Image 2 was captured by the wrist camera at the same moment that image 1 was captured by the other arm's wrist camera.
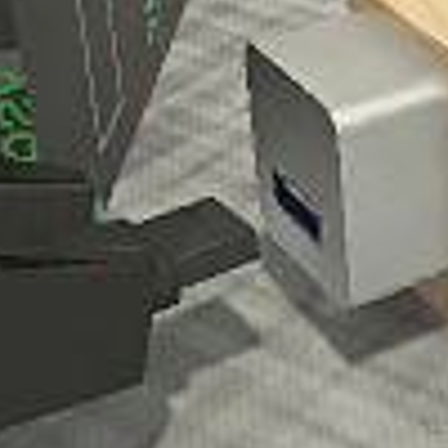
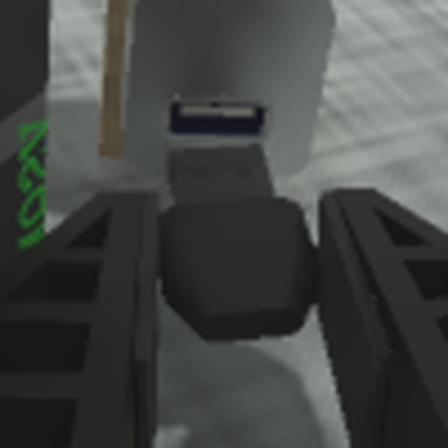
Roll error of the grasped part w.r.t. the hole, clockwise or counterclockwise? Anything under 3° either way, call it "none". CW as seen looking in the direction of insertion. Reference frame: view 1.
counterclockwise
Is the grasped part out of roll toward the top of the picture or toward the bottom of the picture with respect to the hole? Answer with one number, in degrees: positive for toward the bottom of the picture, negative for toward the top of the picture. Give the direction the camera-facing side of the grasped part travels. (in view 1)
-5
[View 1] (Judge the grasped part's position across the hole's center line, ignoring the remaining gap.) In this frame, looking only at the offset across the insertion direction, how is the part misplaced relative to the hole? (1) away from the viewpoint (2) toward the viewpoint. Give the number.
1
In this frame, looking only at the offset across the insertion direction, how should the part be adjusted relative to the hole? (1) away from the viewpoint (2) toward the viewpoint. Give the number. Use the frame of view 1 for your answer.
2
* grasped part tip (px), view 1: [235, 226]
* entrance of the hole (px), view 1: [296, 206]
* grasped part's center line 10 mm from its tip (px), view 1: [165, 253]
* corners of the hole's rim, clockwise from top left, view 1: [273, 168], [318, 211], [321, 246], [276, 201]
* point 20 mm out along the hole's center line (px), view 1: [152, 256]
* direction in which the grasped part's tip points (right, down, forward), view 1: [0.85, -0.27, 0.45]
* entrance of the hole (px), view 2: [217, 119]
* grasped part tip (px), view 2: [214, 159]
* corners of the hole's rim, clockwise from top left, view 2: [171, 101], [266, 106], [261, 137], [168, 133]
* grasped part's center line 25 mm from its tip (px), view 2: [245, 297]
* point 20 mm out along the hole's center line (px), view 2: [230, 216]
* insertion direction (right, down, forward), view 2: [-0.05, -0.53, 0.85]
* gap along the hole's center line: 8.2 mm
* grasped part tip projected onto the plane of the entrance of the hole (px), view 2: [209, 122]
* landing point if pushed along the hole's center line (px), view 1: [293, 206]
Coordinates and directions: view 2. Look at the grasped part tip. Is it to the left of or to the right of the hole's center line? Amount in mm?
left, 1.0 mm
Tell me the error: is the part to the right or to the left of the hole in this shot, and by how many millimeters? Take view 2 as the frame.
To the left, 1.0 millimeters
